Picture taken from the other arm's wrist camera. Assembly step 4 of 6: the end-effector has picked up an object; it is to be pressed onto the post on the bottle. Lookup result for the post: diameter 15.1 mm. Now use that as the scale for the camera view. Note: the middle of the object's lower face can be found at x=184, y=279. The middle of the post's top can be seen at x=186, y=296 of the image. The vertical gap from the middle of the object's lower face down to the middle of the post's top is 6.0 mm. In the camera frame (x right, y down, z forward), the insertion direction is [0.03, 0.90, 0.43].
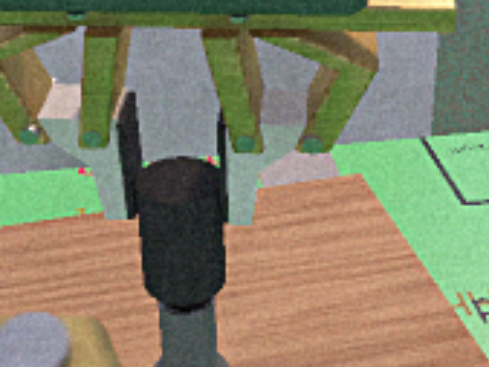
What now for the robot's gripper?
It's lined up and straight, so push it straight on.
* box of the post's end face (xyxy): [157, 277, 214, 315]
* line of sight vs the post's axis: 50.7°
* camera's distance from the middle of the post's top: 25.0 cm
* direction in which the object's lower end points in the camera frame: [0.03, 0.90, 0.43]
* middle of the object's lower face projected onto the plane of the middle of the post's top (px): x=185, y=297
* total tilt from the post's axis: 0.1°
